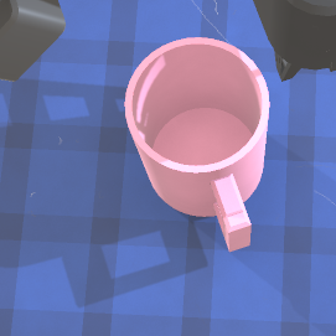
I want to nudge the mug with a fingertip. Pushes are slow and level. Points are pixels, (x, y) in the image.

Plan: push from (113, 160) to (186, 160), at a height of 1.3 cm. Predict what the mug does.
It slides along with almost no turn.
